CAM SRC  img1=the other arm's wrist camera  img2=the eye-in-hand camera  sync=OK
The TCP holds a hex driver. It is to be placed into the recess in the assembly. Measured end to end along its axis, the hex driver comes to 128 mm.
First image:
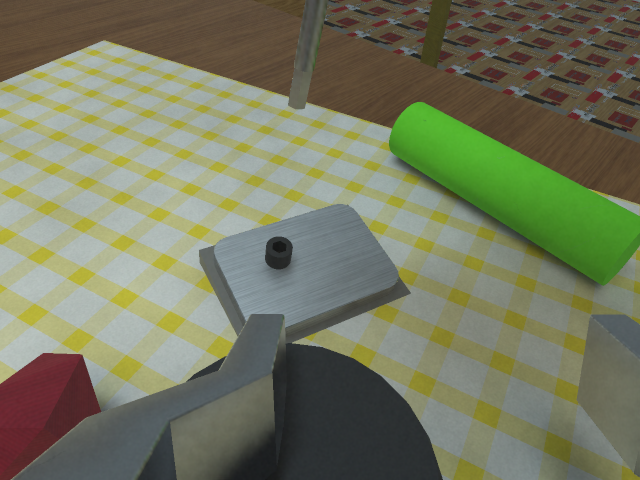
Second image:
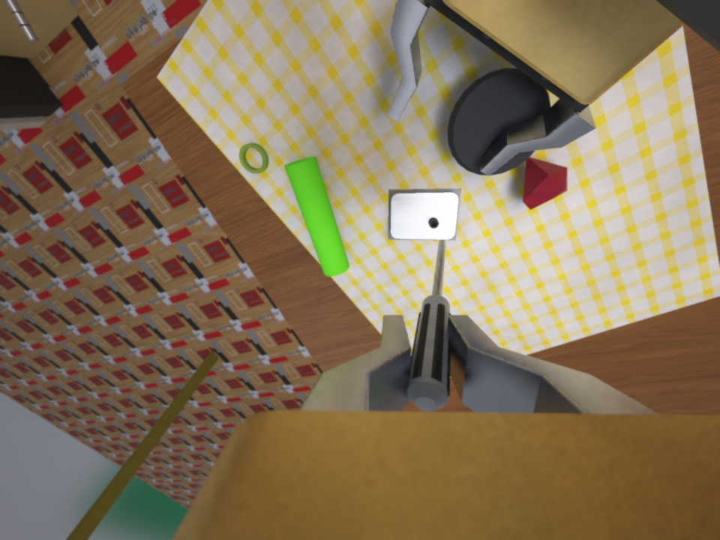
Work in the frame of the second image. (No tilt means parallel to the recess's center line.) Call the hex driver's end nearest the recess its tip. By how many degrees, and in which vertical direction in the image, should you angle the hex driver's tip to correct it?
7° down
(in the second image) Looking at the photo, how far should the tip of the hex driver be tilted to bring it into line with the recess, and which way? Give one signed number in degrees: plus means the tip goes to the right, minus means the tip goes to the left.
-8°
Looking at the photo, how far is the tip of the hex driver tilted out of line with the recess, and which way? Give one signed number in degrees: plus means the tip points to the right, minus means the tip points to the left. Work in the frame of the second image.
8°
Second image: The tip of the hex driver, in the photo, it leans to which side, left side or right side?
right
